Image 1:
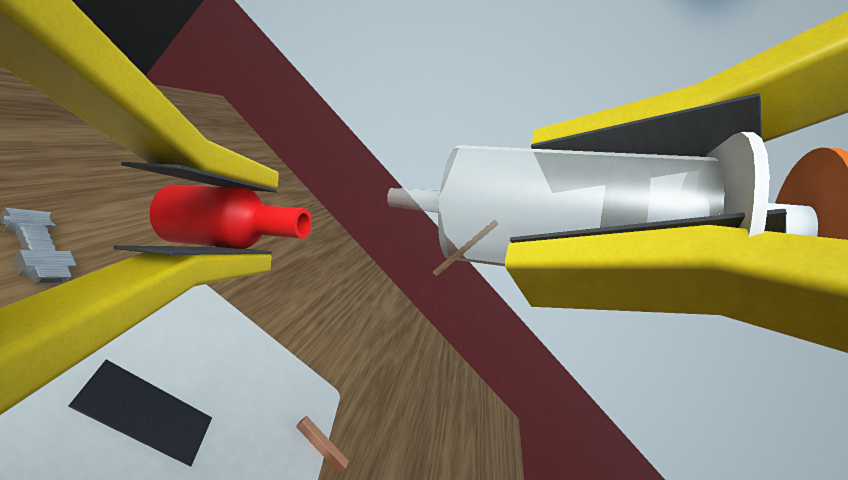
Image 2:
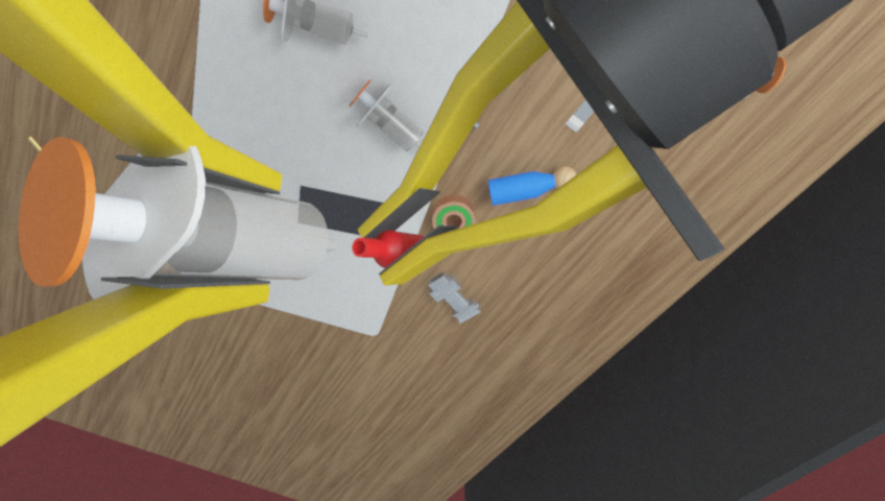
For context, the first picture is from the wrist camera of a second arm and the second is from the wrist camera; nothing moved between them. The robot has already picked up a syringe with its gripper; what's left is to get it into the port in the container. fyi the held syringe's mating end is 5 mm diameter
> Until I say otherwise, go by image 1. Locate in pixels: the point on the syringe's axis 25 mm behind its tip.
(502, 207)

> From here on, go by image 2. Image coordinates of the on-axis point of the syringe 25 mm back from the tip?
(272, 237)

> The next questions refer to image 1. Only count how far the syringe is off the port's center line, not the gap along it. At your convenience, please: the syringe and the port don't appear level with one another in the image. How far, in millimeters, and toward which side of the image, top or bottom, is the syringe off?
Toward the top, 7.8 mm

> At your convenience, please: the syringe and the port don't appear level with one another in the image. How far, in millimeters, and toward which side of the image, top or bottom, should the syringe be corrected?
Toward the bottom, 7.8 mm

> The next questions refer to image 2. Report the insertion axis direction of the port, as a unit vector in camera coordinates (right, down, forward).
[0.49, 0.04, 0.87]

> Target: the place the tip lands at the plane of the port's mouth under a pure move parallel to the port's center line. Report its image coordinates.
(384, 249)

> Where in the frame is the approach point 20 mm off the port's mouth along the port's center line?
(324, 244)

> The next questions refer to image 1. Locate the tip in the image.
(391, 197)

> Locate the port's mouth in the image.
(303, 223)

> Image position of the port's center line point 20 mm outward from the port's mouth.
(371, 228)

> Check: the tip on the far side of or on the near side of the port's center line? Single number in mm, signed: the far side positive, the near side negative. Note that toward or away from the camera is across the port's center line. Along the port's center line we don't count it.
-9.7

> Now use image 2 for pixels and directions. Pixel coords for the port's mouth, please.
(359, 247)

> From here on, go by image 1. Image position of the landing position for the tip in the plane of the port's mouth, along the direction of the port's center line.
(281, 191)

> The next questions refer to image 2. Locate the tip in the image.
(333, 245)
